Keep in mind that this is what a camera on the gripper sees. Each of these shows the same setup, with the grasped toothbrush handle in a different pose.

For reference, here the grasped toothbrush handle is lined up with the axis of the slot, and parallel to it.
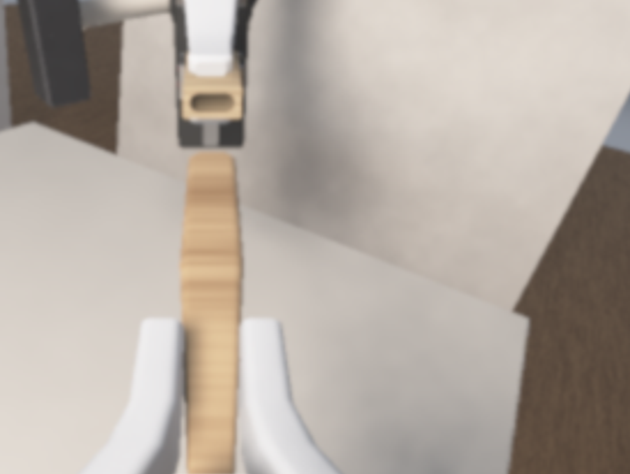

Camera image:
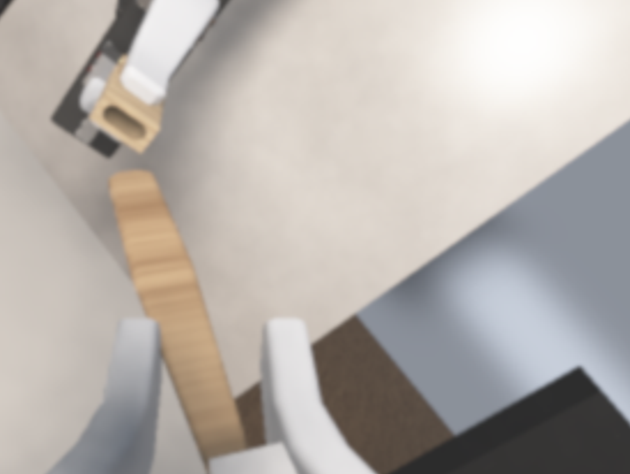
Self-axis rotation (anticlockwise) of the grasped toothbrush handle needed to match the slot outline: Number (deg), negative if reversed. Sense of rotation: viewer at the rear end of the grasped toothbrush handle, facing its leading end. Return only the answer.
-38
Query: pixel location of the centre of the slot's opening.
[124, 123]
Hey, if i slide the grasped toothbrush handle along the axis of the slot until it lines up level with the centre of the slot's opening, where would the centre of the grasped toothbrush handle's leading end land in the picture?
[139, 134]
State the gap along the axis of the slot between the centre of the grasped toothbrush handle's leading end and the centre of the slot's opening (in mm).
29.9

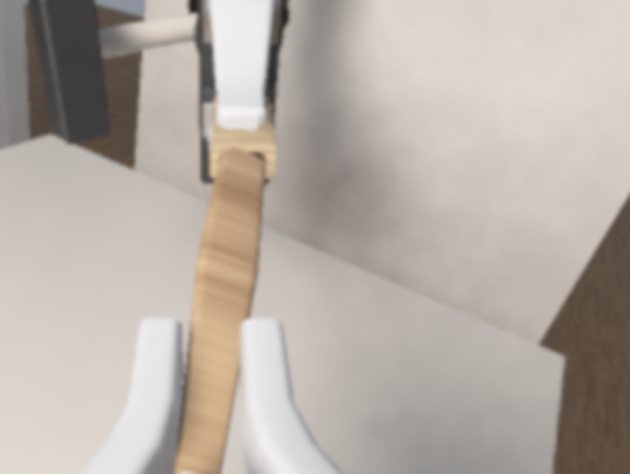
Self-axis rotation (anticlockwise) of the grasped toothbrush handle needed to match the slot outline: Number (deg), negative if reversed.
+20
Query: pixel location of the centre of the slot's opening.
[242, 161]
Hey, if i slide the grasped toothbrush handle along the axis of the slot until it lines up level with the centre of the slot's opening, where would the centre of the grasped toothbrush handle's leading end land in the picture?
[242, 133]
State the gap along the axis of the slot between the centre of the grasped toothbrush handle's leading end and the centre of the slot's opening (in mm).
15.0
